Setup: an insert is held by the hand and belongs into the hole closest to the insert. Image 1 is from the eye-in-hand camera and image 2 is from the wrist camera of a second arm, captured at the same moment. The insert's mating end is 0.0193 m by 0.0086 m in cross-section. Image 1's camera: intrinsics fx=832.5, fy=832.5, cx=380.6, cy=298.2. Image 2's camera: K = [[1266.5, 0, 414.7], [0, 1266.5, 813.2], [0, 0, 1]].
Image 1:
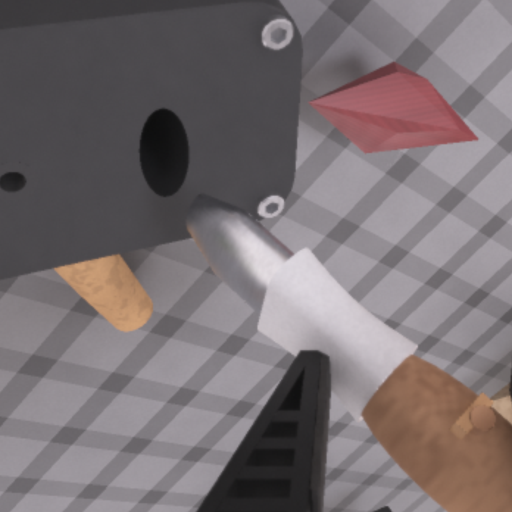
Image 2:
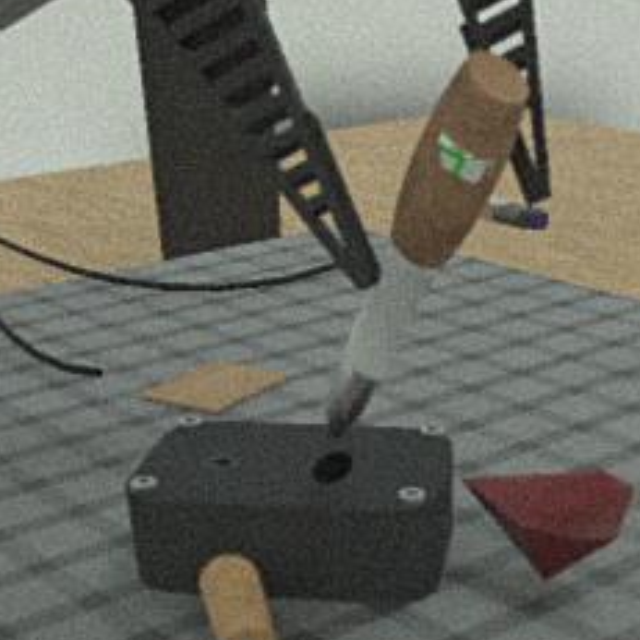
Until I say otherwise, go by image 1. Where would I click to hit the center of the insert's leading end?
x=196, y=213
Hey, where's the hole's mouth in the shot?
x=164, y=154
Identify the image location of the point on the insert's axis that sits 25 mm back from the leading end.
x=300, y=307
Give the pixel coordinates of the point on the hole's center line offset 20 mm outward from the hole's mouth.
x=199, y=228
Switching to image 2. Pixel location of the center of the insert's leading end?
x=336, y=423
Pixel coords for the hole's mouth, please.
x=332, y=467
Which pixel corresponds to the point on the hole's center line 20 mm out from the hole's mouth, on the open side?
x=328, y=377
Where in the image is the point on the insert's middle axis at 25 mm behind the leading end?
x=380, y=327
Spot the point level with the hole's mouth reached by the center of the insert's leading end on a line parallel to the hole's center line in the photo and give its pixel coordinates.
x=338, y=475
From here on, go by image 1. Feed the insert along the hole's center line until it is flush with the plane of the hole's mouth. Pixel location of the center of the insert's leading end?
x=177, y=171
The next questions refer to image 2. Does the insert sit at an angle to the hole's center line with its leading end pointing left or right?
Left
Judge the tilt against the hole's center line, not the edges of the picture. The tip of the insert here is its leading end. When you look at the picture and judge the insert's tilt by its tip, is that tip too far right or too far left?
The tip is too far left.
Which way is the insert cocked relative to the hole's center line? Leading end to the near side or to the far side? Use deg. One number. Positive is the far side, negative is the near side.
19
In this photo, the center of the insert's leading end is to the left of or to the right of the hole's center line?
Right
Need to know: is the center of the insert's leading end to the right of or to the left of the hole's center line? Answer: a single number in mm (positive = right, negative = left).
1
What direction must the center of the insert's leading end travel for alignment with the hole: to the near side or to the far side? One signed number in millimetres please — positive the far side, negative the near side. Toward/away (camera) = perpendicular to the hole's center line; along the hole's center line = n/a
5
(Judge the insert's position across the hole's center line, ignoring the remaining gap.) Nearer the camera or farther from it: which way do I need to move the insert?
Farther from it.
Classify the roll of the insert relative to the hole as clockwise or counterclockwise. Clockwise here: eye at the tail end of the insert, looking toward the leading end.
Counterclockwise
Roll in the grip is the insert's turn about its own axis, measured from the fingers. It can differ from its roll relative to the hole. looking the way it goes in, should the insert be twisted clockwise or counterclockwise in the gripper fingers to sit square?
counterclockwise
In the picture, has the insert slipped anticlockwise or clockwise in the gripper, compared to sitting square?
clockwise
